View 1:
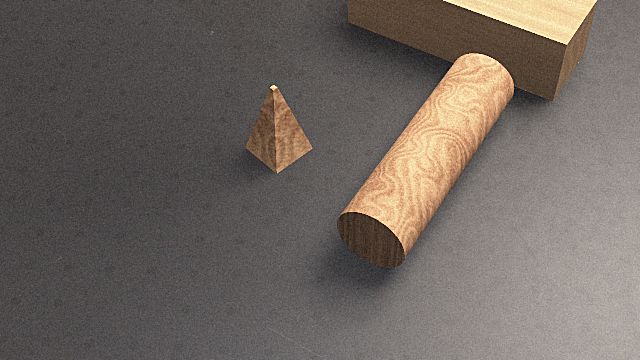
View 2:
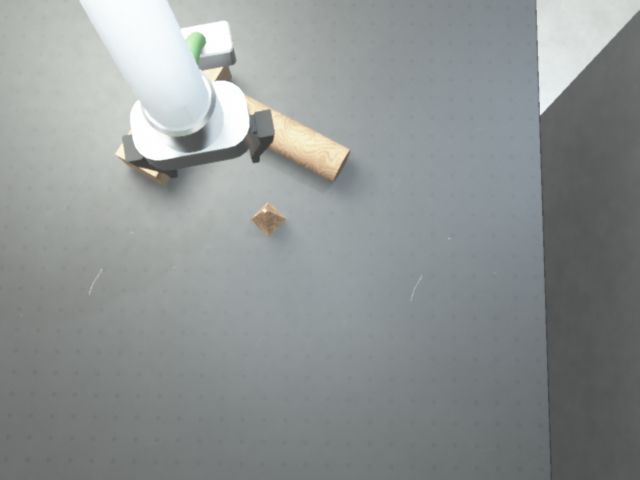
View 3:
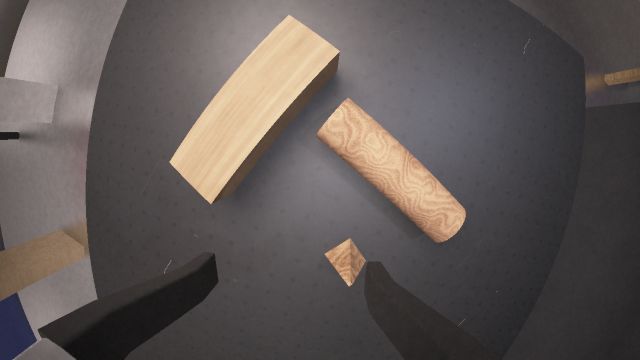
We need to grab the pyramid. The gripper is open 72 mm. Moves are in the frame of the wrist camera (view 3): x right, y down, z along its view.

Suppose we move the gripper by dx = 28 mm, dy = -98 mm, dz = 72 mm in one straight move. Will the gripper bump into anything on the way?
Yes

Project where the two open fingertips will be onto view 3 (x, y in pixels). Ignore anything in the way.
(289, 107) and (384, 110)
